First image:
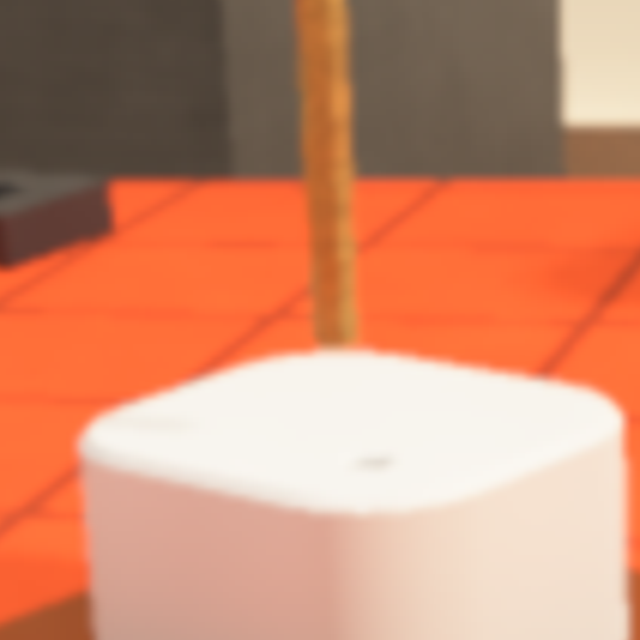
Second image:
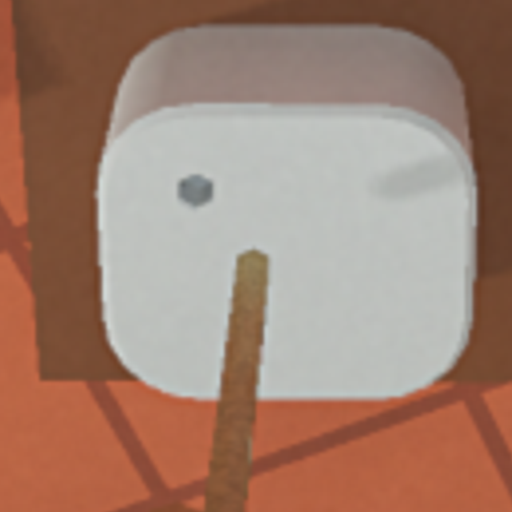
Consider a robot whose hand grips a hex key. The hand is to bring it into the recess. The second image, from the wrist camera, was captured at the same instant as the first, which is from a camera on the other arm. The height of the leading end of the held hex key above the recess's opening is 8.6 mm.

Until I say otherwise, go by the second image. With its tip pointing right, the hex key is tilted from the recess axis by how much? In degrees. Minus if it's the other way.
1
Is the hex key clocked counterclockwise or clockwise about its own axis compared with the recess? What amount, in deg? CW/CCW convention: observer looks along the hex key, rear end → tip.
Can't tell exactly from this view: probably between 16° clockwise and 13° counterclockwise. I'd look again from closer, or from another side.
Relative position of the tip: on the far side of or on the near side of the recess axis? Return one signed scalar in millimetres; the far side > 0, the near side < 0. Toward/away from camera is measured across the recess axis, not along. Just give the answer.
3.4
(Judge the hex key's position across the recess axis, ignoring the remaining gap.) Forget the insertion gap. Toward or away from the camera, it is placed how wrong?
Too far away from the camera
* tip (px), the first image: [335, 344]
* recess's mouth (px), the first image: [368, 460]
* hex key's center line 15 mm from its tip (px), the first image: [328, 177]
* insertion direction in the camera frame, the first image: [0.06, 0.95, 0.31]
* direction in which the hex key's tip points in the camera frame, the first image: [0.05, 0.94, 0.33]
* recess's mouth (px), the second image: [196, 192]
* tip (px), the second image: [253, 263]
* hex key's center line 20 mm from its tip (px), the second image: [241, 365]
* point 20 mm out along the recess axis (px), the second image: [183, 285]
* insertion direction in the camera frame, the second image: [0.00, -0.41, 0.91]
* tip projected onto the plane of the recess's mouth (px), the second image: [256, 224]
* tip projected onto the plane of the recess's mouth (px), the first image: [340, 437]
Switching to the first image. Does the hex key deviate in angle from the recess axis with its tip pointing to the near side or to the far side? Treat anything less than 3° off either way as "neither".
neither
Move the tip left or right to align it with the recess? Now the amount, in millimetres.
right, 2.3 mm
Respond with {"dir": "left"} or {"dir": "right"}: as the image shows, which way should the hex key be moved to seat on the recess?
{"dir": "right"}
